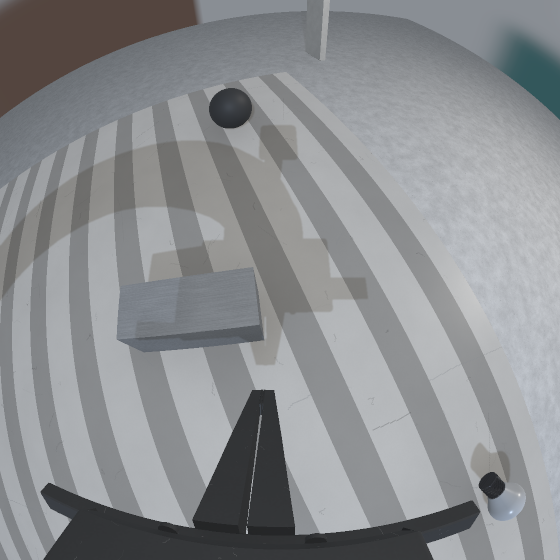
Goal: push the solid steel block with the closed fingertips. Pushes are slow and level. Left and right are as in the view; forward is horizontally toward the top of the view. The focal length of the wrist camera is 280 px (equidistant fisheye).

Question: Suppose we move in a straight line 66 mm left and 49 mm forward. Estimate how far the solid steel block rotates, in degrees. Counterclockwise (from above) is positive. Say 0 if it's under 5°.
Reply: -26

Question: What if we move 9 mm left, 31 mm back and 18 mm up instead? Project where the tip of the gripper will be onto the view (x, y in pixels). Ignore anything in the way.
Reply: [238, 459]
